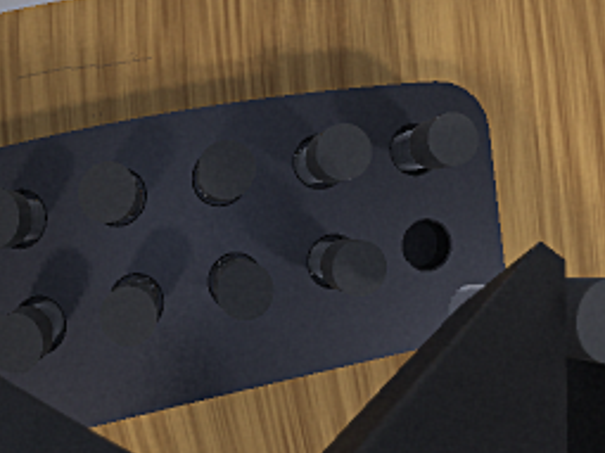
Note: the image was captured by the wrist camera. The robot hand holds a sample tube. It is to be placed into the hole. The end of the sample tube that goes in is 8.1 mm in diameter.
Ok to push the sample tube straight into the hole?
No. Tilt the sample tube's back end 5° toward the bottom of the picture, pivoting on its tip. Move the sample tube 9.9 mm toward the top of the picture and 4.2 mm away from the viewer. Then guide it straight in.
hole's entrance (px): [427, 245]
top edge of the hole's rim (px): [432, 221]
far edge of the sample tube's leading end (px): [490, 313]
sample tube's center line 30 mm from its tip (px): [577, 318]
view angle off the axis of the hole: 20°
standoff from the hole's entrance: 37.2 mm
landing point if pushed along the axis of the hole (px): [399, 288]
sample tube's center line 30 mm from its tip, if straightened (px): [569, 340]
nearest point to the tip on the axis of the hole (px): [506, 253]
